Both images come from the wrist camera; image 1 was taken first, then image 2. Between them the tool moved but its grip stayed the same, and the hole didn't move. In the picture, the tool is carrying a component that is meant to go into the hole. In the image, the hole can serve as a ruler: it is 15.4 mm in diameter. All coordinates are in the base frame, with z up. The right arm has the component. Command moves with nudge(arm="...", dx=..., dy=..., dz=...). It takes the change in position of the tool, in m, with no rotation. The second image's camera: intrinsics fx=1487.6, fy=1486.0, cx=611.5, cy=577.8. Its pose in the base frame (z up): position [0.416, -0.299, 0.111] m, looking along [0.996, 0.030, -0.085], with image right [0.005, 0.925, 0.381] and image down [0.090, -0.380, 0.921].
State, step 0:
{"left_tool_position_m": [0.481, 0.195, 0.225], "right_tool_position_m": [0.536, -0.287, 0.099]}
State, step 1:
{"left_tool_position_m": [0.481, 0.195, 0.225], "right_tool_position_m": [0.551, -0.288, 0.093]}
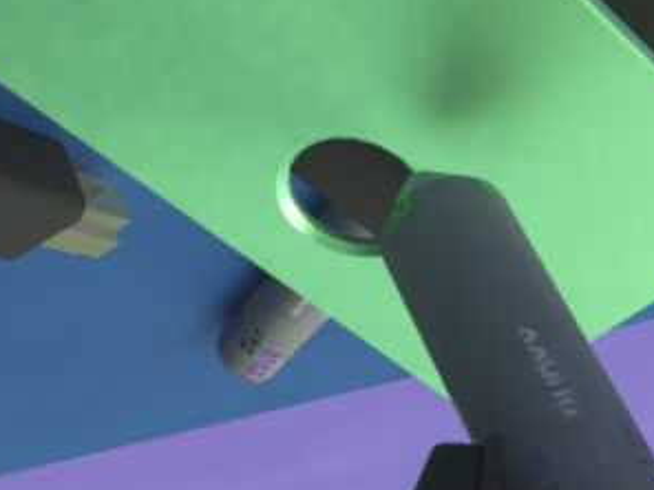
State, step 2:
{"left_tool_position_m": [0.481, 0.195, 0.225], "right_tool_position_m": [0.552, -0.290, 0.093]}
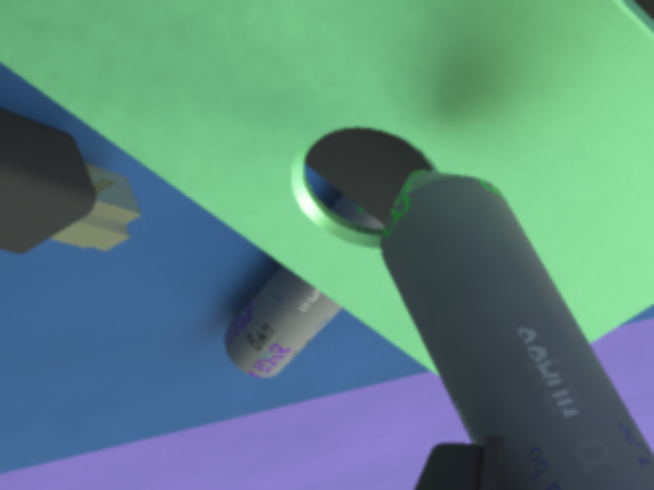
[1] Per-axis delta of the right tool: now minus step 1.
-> [0.001, -0.002, 0.000]
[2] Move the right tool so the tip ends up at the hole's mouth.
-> nudge(arm="right", dx=0.007, dy=-0.005, dz=-0.004)
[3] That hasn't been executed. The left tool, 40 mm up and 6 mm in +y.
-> nudge(arm="left", dx=0.000, dy=0.006, dz=0.040)
